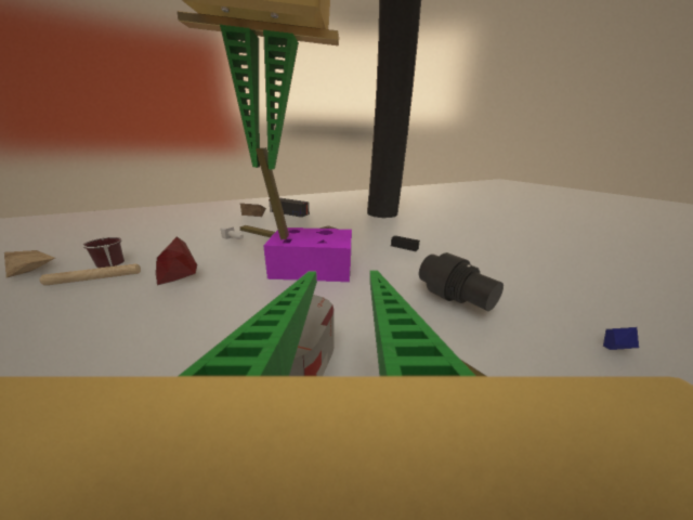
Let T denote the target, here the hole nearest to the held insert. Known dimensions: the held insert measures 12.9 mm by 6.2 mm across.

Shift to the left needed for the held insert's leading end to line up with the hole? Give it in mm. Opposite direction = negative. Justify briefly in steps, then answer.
Tip at (284, 237), hole at (287, 240)
Gap along the axis ≈ 3.5 mm
Pushed straight in, it lands at (285, 240)
Its miss has a component of 2.4 px to the left
Scale that way ≈ 0.98 px/mm
Offset = 2.4 / 0.98 = 2.4 mm
=> -2.4
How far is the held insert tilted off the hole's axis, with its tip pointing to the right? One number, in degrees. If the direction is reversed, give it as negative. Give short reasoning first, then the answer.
Tip at (284, 237)
50 mm back along its center line: (272, 188)
If it were straight, that would be at (281, 188)
The difference has a component of 9.1 px to the left
At about 1.07 px/mm, that's 9.1 / 1.07 = 8.5 mm
Its tail end leans asin(8.5 / 50) = 10° that way, so its tip points to the right
=> +10
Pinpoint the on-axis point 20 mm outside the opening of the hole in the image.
(286, 222)
